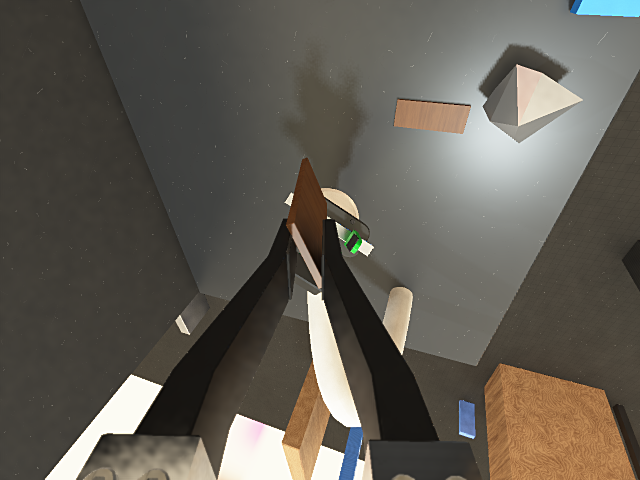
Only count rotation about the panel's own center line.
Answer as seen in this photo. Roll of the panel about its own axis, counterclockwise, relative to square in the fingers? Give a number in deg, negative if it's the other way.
22

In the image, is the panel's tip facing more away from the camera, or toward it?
Away

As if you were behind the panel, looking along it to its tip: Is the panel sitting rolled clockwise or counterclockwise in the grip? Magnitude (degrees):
22° counterclockwise

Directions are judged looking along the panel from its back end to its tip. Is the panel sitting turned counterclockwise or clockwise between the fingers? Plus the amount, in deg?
22° counterclockwise
